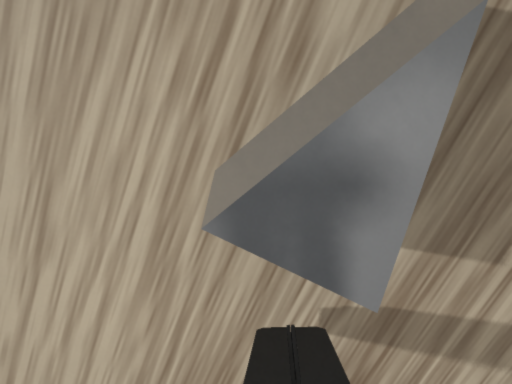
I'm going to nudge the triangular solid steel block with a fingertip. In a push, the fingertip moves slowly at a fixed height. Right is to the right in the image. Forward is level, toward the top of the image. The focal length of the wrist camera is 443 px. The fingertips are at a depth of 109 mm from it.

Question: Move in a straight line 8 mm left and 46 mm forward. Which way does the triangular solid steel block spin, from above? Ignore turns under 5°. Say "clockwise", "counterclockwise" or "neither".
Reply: clockwise

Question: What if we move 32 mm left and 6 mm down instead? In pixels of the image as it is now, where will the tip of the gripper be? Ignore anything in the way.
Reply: (164, 320)
